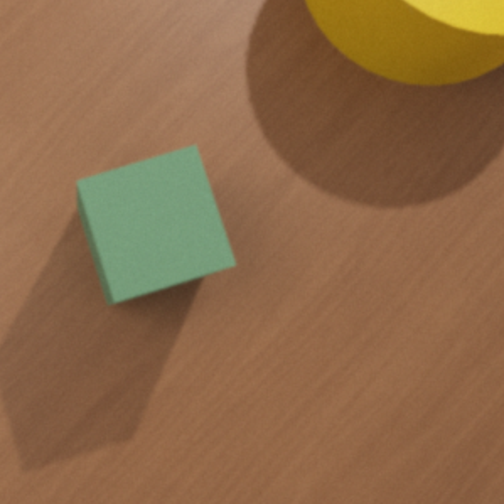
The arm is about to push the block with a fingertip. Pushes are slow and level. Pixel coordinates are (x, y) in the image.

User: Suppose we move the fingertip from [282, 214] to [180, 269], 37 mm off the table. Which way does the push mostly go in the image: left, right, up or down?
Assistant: left

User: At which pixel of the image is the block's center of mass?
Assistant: [147, 233]

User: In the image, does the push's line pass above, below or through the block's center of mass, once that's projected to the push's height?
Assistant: Below it

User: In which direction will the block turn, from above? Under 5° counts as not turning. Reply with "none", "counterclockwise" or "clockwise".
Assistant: clockwise
